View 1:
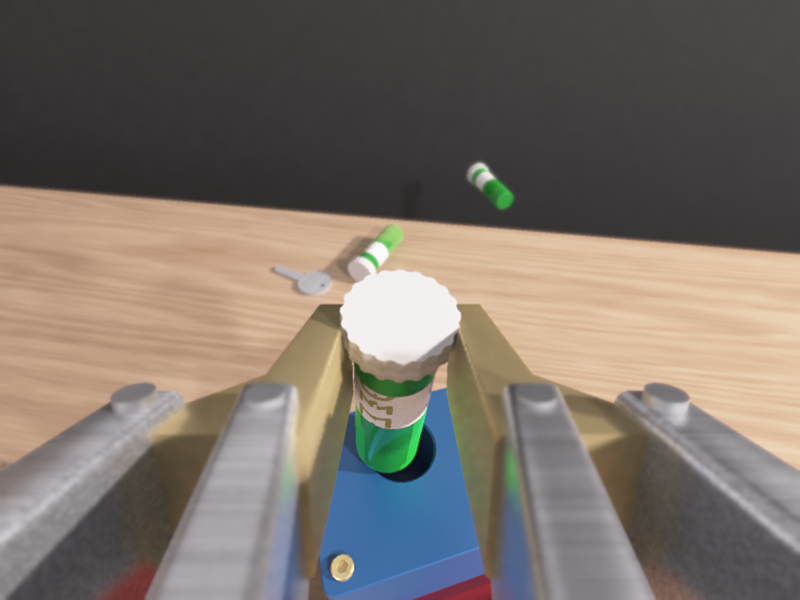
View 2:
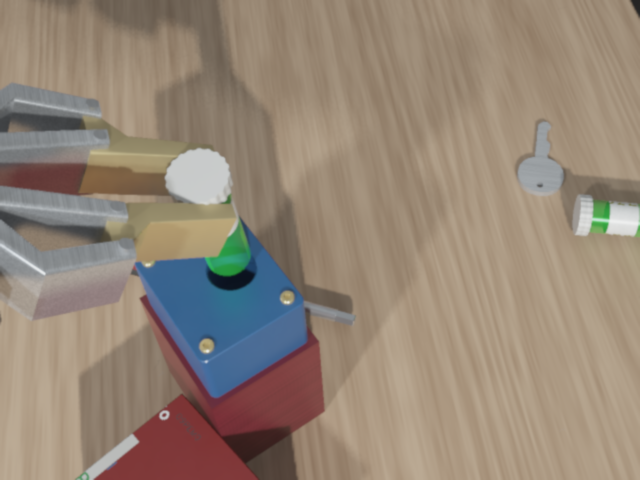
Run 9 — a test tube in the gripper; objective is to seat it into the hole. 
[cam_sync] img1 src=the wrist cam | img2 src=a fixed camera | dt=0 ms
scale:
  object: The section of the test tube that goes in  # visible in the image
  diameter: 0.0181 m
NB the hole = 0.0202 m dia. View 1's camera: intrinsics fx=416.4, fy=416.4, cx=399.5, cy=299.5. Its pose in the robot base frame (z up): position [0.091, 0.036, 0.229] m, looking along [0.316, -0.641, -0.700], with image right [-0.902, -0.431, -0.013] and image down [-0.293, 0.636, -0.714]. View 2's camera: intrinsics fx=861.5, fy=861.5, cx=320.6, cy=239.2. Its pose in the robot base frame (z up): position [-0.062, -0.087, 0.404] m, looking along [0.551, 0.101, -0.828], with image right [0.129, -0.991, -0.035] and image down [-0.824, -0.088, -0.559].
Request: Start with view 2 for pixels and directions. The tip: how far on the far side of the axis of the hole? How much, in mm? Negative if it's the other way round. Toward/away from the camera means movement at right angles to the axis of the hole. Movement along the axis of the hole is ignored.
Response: 4

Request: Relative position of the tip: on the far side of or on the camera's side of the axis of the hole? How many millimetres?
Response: far side, 4 mm

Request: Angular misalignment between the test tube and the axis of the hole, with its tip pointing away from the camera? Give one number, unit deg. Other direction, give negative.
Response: 4.9

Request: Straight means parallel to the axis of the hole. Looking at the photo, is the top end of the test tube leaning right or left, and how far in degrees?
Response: Left, 4.1°

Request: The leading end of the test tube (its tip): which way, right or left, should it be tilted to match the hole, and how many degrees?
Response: Left, 4.1°
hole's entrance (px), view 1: (400, 447)
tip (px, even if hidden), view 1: (386, 442)
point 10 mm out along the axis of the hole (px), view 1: (400, 430)
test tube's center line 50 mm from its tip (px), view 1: (397, 346)
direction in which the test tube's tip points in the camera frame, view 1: [-0.07, 0.66, 0.75]
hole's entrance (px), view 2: (231, 268)
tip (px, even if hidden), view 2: (229, 256)
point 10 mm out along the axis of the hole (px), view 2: (228, 254)
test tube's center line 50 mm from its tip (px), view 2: (204, 192)
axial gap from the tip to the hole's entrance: 2 mm
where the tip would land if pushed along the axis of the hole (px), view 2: (229, 259)
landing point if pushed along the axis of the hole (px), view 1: (387, 446)

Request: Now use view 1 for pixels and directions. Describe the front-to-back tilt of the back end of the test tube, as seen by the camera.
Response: Leaning toward the camera

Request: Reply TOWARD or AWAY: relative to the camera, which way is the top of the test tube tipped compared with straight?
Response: TOWARD
